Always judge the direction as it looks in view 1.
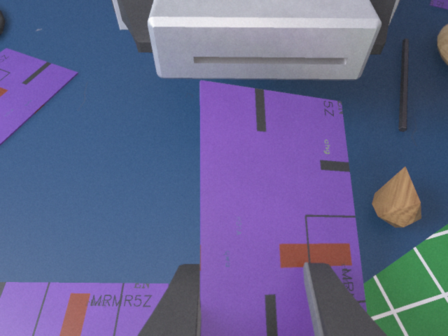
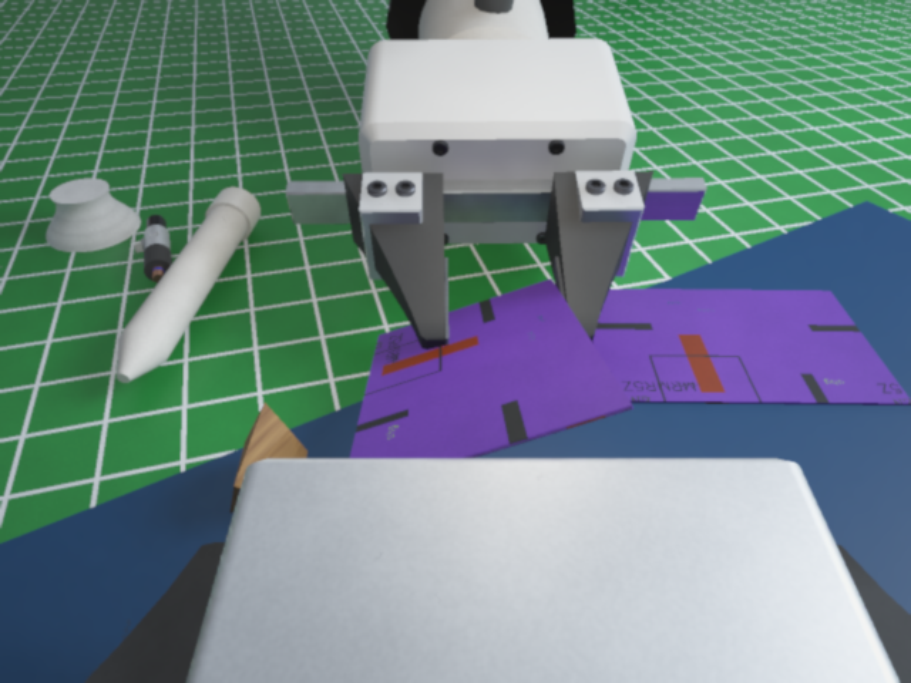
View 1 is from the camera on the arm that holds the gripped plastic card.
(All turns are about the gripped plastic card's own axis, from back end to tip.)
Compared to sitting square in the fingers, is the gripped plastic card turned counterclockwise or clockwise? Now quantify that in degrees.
clockwise, 18 degrees
